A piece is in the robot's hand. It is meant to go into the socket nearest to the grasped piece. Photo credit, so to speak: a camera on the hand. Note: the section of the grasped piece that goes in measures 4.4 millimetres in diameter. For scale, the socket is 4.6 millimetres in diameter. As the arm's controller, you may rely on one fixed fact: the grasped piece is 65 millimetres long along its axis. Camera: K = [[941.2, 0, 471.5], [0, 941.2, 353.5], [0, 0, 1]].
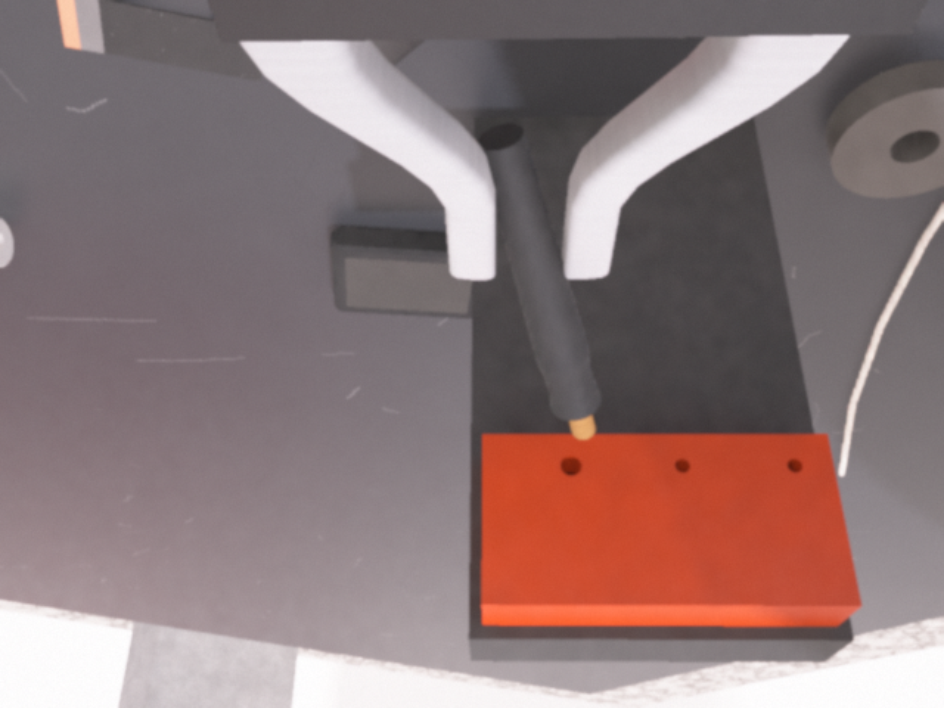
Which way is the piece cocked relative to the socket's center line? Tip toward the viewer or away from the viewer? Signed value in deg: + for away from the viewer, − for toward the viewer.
-12
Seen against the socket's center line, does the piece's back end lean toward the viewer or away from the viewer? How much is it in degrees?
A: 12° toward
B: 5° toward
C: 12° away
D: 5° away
C
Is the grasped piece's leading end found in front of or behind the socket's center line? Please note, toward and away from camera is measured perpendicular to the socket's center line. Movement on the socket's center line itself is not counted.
In front
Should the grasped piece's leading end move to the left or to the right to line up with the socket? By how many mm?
1.3 mm left
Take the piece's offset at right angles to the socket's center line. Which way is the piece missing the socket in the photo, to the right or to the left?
It's missing it to the right.
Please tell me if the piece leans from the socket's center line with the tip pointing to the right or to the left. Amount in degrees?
17° right
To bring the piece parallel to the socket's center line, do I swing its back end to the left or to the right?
Right
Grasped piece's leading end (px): (584, 431)
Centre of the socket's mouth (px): (571, 465)
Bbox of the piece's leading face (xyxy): [572, 422, 595, 440]
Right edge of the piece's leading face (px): (595, 431)
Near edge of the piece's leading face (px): (581, 440)
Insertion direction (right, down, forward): [0.02, 0.50, 0.86]
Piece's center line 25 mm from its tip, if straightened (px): (596, 365)
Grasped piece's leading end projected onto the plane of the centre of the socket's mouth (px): (574, 484)
